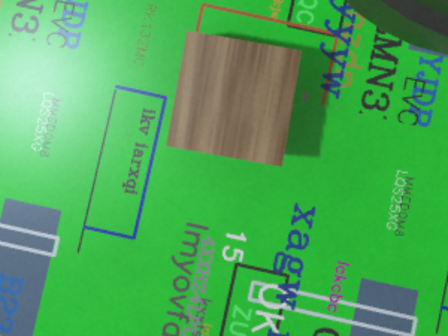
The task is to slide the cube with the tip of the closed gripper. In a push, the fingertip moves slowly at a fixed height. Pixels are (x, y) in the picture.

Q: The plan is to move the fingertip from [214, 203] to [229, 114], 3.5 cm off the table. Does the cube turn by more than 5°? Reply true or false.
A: false
